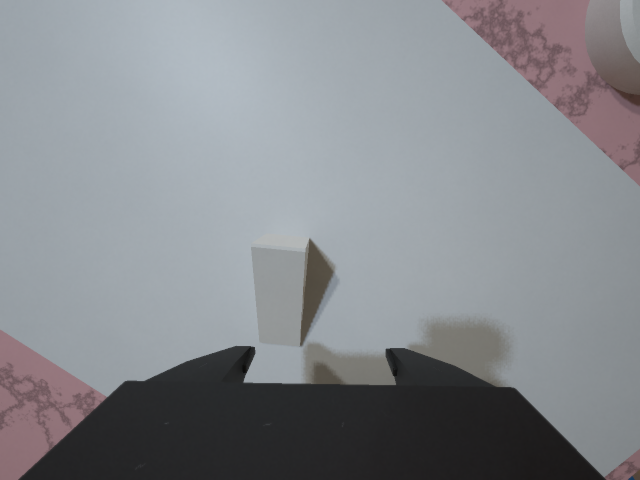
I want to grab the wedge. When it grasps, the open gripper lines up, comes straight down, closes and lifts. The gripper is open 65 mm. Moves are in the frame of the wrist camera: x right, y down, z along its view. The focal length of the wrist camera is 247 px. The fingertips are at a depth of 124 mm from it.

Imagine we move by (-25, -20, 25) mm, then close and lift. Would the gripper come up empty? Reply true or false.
true
